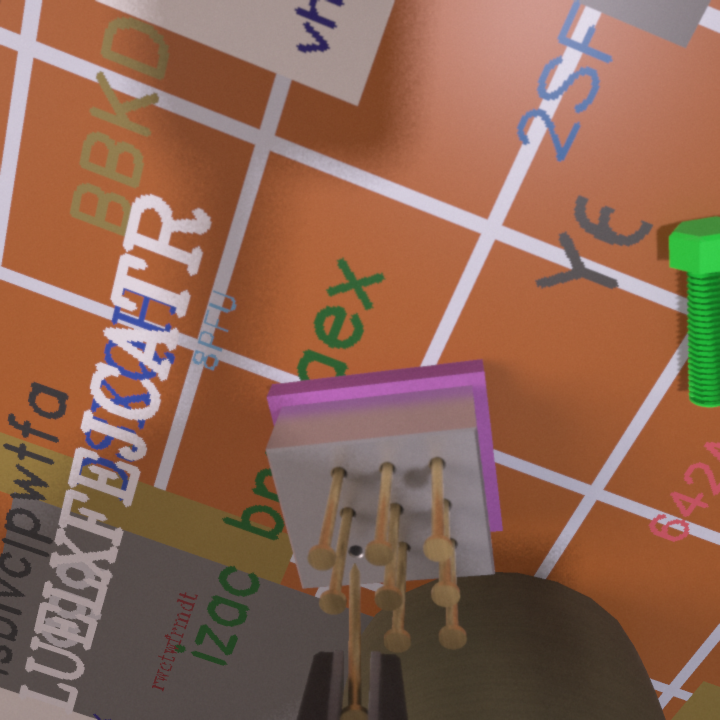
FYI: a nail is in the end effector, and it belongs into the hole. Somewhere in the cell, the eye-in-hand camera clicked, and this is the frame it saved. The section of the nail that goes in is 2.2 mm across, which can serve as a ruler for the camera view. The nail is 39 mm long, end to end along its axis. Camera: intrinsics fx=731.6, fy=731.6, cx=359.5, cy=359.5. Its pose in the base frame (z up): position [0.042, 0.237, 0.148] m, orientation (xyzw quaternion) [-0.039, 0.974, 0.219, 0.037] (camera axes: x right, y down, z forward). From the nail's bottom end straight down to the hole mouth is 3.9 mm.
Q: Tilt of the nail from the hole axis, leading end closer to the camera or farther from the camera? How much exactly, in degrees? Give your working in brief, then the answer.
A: Leading end at (354, 563)
30 mm back along its center line: (354, 675)
If it were straight, that would be at (338, 681)
The difference has a component of 7.4 px closer to the camera
At about 4.18 px/mm, that's 7.4 / 4.18 = 1.8 mm
Its back end leans asin(1.8 / 30) = 3° that way, so its leading end points farther from the camera
Answer: 3 degrees farther

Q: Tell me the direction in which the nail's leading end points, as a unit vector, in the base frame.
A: [0.09, 0.05, -0.99]

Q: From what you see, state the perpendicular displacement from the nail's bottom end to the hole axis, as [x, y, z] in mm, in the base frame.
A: [0.1, 0.2, 0.0]

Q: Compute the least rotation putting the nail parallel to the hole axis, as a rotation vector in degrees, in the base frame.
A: [-3, 5, 0]

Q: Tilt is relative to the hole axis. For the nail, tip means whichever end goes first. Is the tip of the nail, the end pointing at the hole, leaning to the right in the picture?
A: No

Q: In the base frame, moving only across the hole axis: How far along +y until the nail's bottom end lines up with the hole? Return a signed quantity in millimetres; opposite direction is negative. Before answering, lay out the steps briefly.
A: Move right ≈ -0.1 mm, along [-1.00, 0.05, 0.00]
Move farther from the camera ≈ 0.2 mm, along [0.05, 1.00, 0.00]
y: -0.1 × 0.05 + 0.2 × 1.0 = 0.2 mm
Answer: +0.2

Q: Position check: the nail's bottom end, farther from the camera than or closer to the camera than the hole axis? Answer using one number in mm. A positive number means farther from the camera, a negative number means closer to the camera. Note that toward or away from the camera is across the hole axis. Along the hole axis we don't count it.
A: -0.2

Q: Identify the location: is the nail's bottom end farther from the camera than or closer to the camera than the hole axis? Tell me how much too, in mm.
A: 0.2 mm closer
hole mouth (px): (356, 551)
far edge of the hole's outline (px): (355, 556)
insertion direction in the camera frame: [0.09, -0.42, 0.90]
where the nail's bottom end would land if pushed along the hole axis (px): (356, 551)
